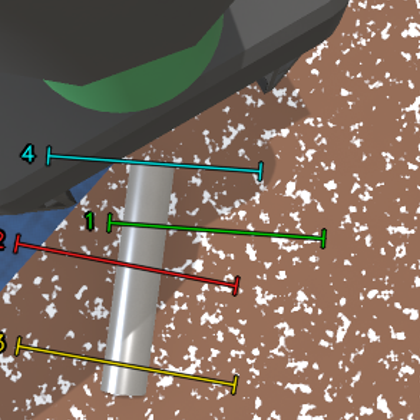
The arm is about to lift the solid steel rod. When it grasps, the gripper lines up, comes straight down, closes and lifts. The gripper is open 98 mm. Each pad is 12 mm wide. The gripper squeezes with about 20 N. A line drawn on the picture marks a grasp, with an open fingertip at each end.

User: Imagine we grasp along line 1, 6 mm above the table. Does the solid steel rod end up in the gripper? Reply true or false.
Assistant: true
